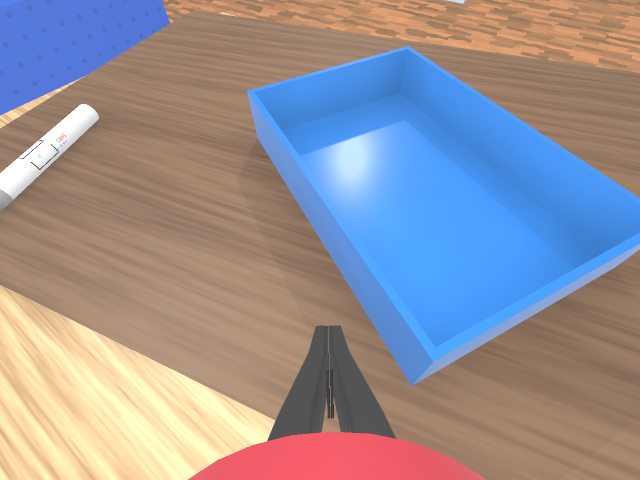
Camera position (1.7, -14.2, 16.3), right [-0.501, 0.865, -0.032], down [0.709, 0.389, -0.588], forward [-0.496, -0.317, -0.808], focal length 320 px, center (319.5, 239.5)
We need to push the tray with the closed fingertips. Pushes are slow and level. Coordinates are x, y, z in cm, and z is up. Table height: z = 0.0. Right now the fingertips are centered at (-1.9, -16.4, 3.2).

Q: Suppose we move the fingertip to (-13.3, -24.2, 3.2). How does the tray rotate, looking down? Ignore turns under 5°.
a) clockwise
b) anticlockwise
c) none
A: a

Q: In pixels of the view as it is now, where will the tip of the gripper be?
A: (309, 137)

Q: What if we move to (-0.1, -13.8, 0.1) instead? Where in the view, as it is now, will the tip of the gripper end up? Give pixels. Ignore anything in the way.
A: (360, 436)
